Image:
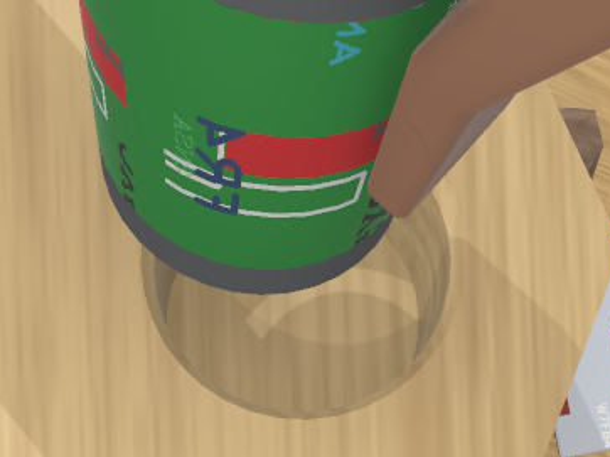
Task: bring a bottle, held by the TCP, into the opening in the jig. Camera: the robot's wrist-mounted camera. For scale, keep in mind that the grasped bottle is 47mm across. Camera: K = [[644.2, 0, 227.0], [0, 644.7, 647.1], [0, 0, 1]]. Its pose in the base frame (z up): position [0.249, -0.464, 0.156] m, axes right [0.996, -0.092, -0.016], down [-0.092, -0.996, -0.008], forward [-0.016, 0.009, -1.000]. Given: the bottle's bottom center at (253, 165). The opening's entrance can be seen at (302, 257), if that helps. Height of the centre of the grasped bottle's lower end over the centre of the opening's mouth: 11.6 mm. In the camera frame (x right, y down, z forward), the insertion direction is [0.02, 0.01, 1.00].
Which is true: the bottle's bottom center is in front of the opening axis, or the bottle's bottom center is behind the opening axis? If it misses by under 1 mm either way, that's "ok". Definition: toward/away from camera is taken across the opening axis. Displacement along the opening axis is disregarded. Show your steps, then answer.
Bottom at (253, 165), opening at (302, 257)
Gap along the axis ≈ 11.6 mm
Pushed straight in, it lands at (251, 215)
Its miss has a component of 37.2 px away from the viewer
Scale that way ≈ 5.71 px/mm
Offset = 37.2 / 5.71 = 6.5 mm
Final answer: behind

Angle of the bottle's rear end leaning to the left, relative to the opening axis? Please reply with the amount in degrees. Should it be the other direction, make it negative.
-4

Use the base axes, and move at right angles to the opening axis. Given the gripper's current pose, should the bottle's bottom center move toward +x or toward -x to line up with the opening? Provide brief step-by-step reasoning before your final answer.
Move to the right ≈ 9.6 mm, along [0.98, -0.18, 0.00]
Move away from the viewer ≈ -6.5 mm, along [0.18, 0.98, 0.00]
x: 9.6 × 0.98 + -6.5 × 0.18 = 8.2 mm
Final answer: +x

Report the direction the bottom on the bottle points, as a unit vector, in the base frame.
[-0.10, -0.12, -0.99]

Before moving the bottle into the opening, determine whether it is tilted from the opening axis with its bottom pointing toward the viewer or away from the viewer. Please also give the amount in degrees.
toward, 8°

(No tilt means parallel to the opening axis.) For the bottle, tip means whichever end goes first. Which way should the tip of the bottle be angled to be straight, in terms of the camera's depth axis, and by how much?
Away from the camera, 8°

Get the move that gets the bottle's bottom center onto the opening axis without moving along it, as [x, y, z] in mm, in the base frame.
[8.2, -8.2, 0.0]
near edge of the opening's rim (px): (288, 407)
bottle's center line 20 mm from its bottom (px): (271, 27)
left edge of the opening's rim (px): (153, 245)
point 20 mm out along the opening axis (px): (316, 172)
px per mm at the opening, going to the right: 5.7
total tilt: 9°
